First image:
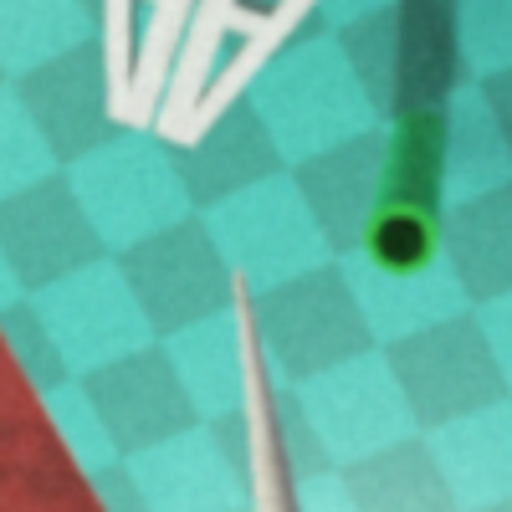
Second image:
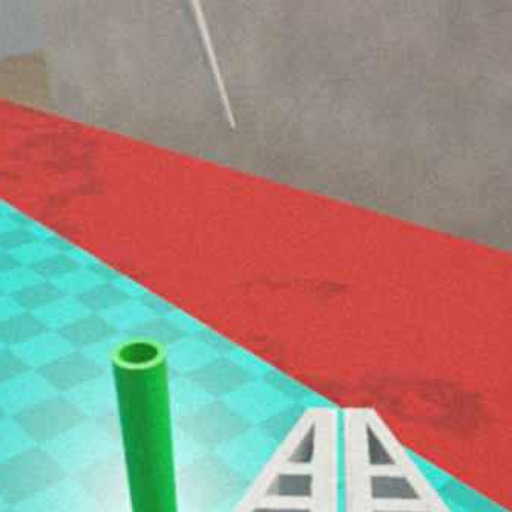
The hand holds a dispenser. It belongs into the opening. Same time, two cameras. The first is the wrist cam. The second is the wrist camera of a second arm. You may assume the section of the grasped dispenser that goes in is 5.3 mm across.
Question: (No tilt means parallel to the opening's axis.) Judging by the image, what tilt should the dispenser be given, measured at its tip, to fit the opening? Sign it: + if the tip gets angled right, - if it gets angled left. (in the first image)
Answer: 21°
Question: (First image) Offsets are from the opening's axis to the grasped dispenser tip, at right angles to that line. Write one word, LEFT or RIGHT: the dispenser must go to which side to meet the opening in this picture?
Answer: RIGHT
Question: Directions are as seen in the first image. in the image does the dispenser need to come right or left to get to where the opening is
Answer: right
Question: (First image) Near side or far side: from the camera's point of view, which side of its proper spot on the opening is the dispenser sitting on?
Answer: Near side
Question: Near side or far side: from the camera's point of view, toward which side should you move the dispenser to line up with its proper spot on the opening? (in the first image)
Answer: Far side
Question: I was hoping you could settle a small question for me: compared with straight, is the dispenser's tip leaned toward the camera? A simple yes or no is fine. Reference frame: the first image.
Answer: Yes
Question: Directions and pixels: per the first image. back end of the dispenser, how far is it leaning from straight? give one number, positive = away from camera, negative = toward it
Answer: +22°
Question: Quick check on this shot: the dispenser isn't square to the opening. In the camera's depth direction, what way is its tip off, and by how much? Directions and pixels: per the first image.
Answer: Toward the camera, 22°
